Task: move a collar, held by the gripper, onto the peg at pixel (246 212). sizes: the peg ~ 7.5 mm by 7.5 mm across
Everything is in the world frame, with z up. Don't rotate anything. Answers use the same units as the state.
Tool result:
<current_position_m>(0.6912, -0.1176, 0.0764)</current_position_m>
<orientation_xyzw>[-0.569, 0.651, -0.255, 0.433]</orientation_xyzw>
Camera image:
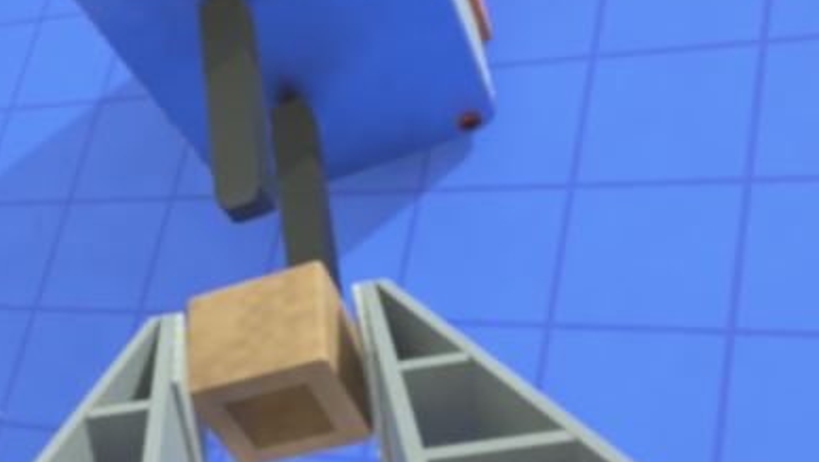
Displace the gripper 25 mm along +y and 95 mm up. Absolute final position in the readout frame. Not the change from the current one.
(0.6912, -0.0926, 0.1714)
